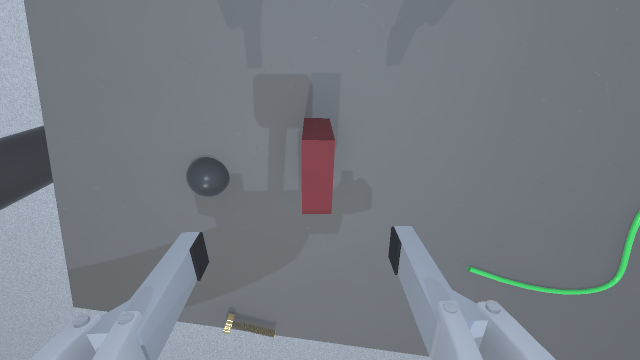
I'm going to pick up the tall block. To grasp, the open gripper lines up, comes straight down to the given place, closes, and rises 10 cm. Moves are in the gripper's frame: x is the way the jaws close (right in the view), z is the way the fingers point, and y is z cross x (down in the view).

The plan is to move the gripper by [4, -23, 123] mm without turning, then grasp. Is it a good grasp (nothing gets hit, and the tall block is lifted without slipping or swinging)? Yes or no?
Yes

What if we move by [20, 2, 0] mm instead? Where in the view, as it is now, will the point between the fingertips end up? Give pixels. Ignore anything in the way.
[335, 246]

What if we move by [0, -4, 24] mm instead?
[299, 214]

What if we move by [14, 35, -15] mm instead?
[327, 314]

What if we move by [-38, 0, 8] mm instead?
[230, 237]

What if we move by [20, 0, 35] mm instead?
[331, 209]

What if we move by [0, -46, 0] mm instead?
[293, 163]

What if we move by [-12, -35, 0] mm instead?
[269, 185]

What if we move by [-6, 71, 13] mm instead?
[295, 318]
